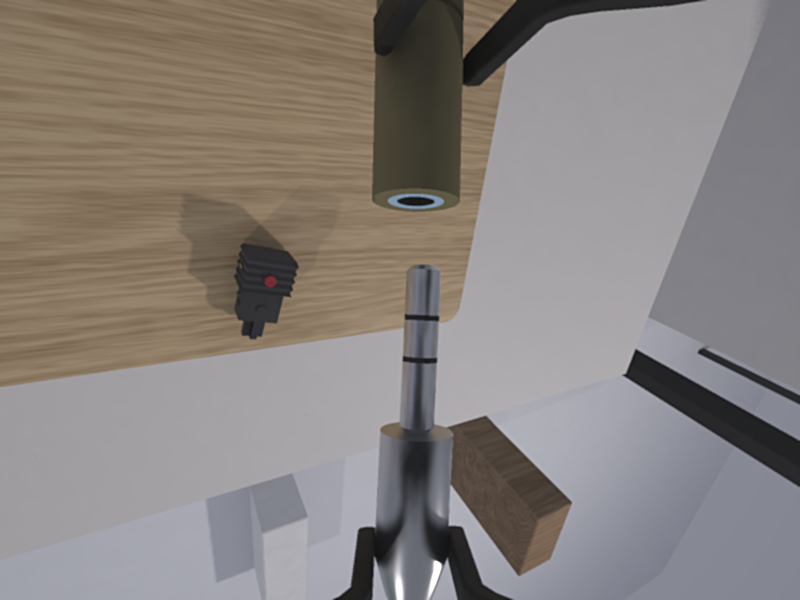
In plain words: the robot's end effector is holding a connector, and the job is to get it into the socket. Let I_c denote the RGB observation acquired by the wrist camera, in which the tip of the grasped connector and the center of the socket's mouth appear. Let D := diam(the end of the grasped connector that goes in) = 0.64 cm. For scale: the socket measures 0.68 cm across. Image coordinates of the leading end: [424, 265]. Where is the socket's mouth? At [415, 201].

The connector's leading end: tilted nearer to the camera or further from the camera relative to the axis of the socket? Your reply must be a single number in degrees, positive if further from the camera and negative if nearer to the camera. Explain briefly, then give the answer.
If it were straight, the connector would be seen about 84° from end-on
It's seen about 83° from end-on
Its tail end leans 84 - 83 = 1° nearer to the camera, so its leading end points further from the camera
Final answer: 1
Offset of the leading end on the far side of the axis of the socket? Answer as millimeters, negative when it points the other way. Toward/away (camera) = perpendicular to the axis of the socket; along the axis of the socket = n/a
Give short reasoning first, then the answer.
Leading end at [424, 265], socket at [415, 201]
Gap along the axis ≈ 11.3 mm
Pushed straight in, it lands at [425, 204]
Its miss has a component of 2.9 px further from the camera
Scale that way ≈ 1.43 px/mm
Offset = 2.9 / 1.43 = 2.0 mm
Final answer: 2.0
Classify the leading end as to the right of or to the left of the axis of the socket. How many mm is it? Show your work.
Leading end at [424, 265], socket at [415, 201]
Gap along the axis ≈ 11.3 mm
Pushed straight in, it lands at [425, 204]
Its miss has a component of 9.8 px to the right
Scale that way ≈ 5.52 px/mm
Offset = 9.8 / 5.52 = 1.8 mm
Final answer: Right, 1.8 mm
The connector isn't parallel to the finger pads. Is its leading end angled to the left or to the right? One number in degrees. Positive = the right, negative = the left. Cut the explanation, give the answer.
2
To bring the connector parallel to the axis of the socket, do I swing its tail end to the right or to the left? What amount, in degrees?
Right, 1 deg
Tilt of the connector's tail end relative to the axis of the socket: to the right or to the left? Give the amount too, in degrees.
Left, 1 deg
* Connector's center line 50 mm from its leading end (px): [411, 542]
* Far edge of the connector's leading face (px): [424, 267]
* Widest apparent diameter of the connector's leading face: 24 px
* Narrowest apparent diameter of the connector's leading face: 3 px
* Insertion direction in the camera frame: [0.02, -1.00, 0.02]
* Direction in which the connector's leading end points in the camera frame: [0.05, -1.00, 0.03]
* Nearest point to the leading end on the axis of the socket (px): [414, 264]
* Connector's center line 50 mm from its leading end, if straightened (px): [418, 541]
